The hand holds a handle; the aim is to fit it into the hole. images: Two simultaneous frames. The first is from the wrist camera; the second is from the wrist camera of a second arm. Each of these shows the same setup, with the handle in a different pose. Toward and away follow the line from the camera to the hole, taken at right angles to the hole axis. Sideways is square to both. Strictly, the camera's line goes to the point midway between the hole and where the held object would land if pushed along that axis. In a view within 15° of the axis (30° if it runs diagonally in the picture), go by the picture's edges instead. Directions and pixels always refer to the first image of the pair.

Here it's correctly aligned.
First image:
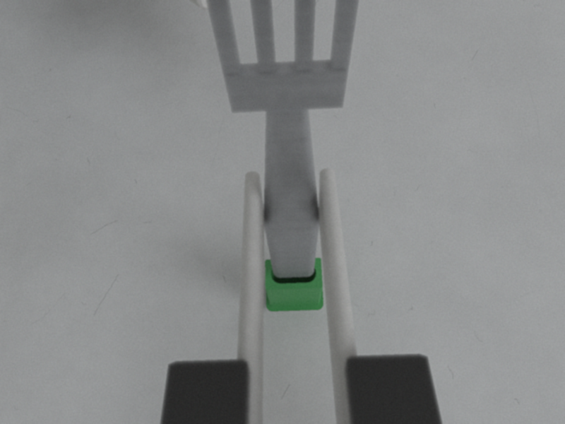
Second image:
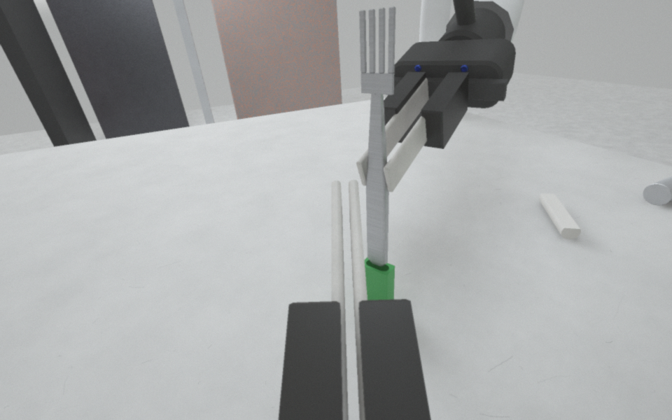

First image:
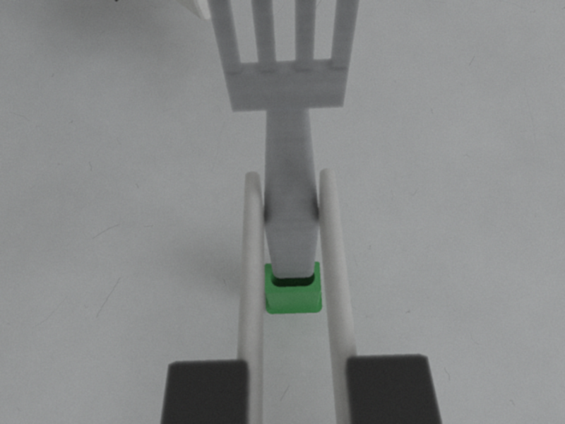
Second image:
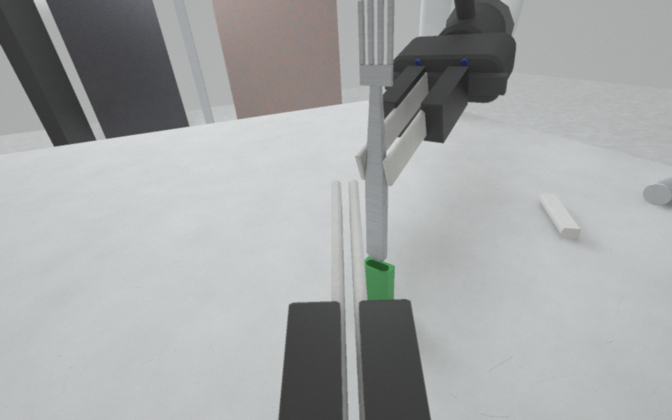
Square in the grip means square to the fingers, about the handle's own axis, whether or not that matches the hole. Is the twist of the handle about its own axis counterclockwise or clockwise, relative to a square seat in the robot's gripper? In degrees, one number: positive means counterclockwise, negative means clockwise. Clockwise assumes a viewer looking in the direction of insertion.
0
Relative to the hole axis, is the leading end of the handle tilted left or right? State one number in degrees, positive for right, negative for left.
0
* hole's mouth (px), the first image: [292, 277]

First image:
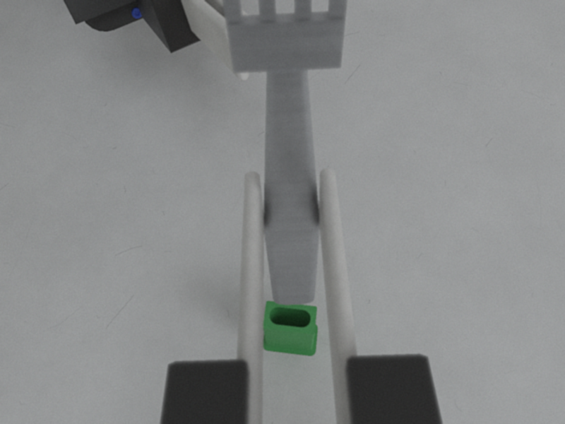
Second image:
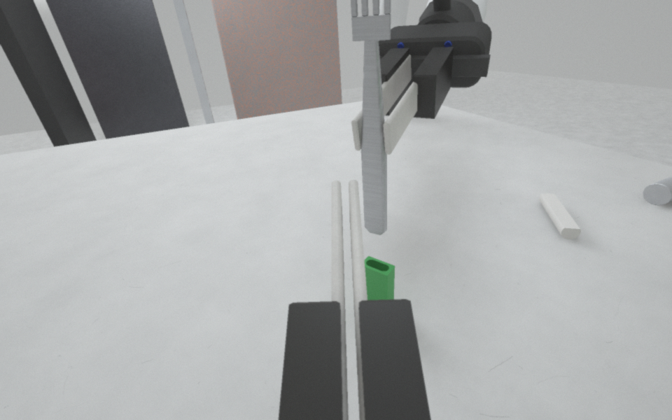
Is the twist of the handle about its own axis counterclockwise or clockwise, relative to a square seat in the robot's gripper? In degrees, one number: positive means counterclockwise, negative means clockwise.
0
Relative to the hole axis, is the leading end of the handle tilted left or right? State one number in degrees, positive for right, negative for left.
1
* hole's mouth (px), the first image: [290, 317]

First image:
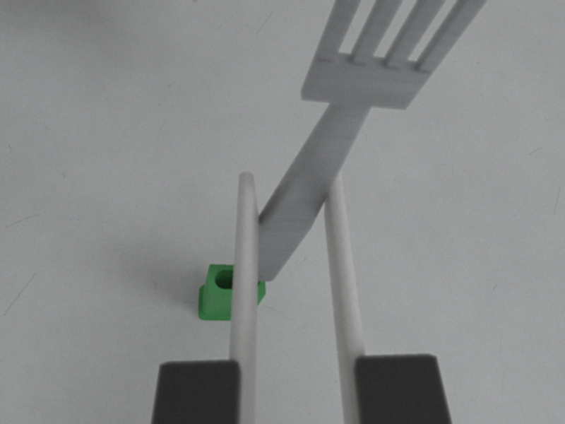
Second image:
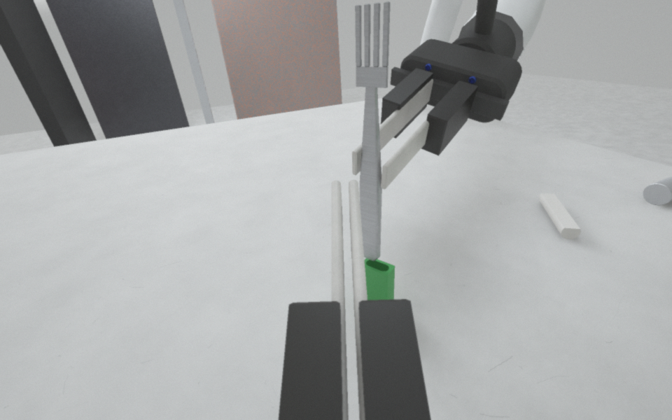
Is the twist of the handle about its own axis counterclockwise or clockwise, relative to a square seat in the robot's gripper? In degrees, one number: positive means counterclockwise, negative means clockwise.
0
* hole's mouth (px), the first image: [237, 279]

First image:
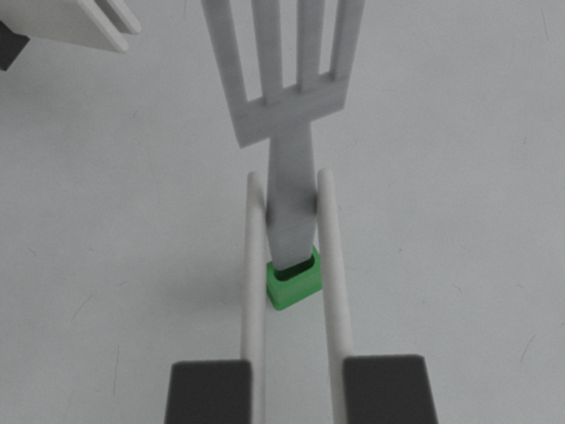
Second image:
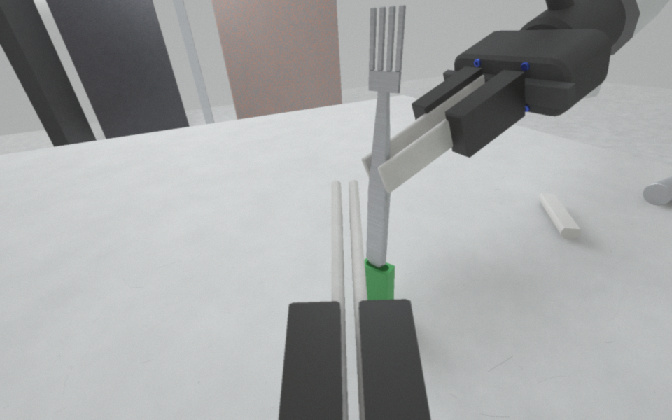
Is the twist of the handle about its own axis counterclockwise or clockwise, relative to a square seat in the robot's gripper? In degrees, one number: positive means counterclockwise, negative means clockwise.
20
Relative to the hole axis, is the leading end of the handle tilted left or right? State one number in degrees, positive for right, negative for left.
0
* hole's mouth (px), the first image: [294, 266]

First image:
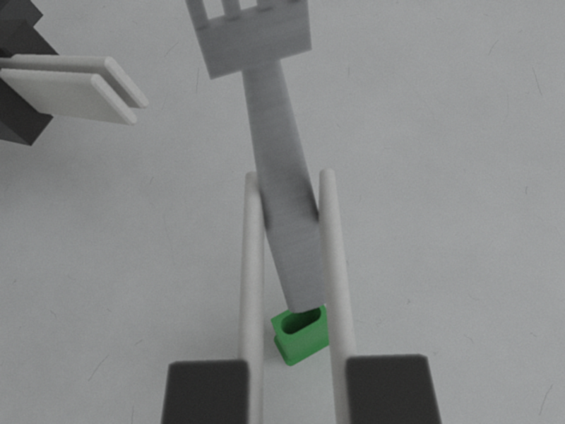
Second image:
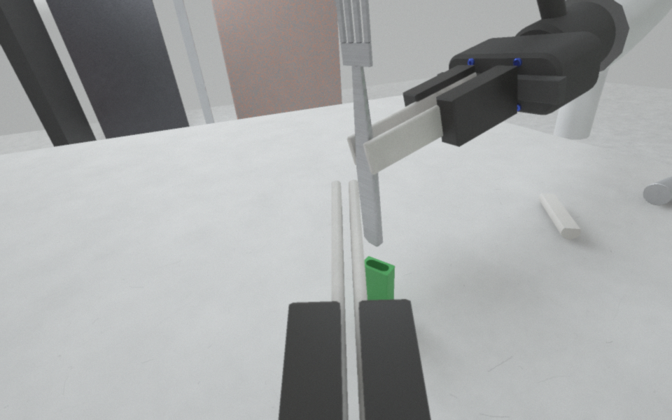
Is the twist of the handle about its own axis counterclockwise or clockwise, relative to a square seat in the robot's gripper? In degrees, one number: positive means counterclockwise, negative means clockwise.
14
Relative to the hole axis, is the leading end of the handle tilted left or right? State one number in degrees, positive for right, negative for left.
3
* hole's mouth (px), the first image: [300, 318]
